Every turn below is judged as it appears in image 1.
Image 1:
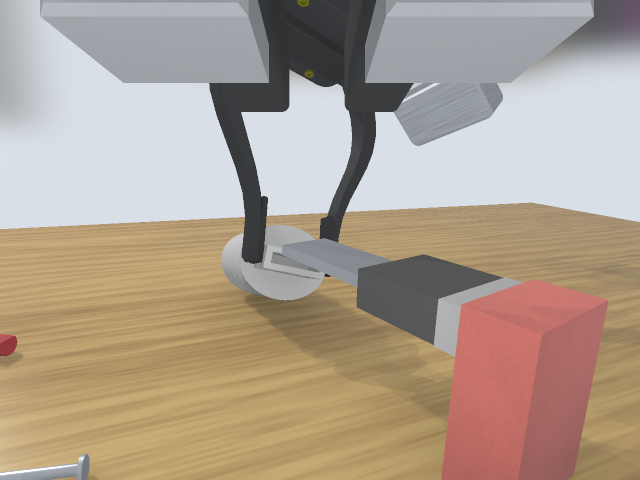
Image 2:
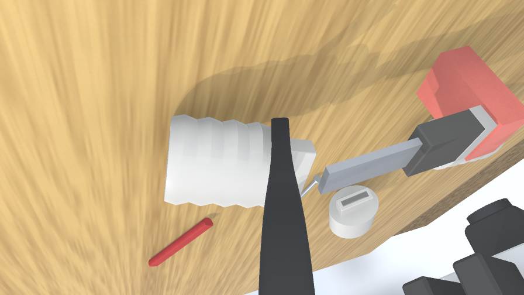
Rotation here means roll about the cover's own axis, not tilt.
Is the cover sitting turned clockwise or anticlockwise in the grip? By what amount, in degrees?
Clockwise, 1.7°

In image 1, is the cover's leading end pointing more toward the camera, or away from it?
Toward
